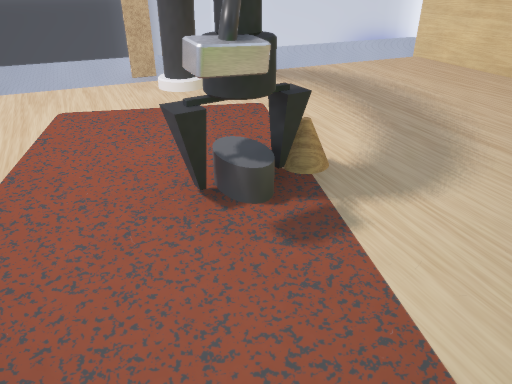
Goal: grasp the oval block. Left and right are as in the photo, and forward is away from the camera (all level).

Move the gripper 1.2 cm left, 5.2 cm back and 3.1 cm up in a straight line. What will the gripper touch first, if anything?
The oval block
